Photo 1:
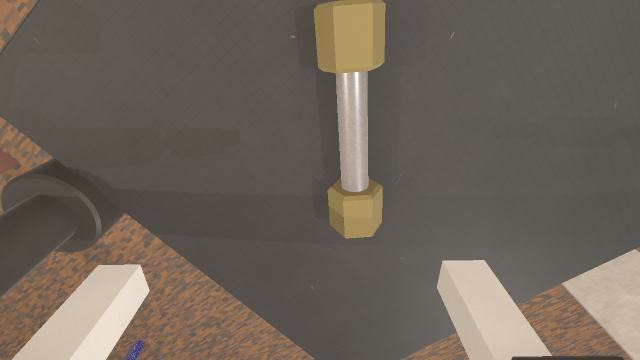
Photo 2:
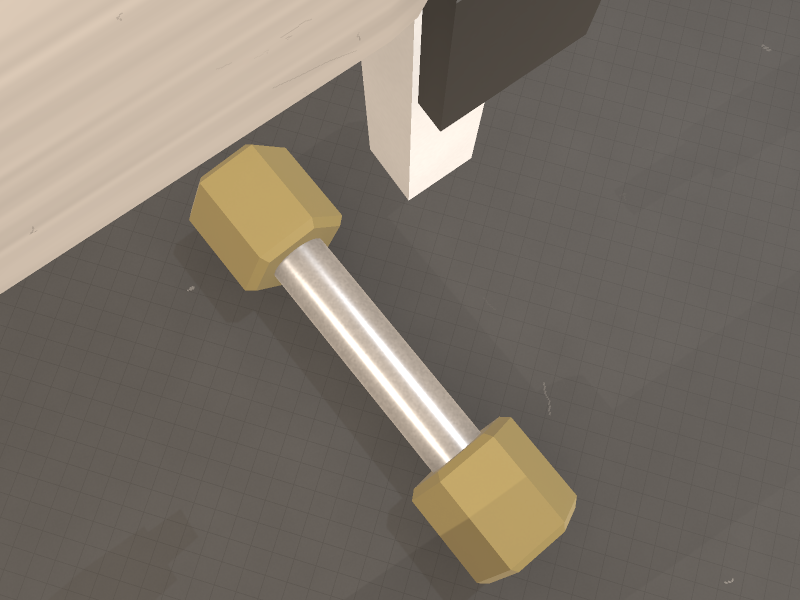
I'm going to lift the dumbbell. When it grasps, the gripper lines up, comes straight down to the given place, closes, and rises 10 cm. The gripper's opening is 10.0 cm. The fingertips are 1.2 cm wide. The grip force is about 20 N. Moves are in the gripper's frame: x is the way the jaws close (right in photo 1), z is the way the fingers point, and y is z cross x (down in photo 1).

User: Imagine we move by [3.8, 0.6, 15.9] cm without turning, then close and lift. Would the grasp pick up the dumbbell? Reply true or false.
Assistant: false

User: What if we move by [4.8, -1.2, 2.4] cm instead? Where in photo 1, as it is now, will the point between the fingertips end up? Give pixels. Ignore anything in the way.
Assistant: [414, 204]

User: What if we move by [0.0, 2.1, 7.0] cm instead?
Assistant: [303, 213]

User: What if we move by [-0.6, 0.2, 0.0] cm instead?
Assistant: [275, 276]

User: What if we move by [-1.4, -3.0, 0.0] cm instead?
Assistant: [240, 197]
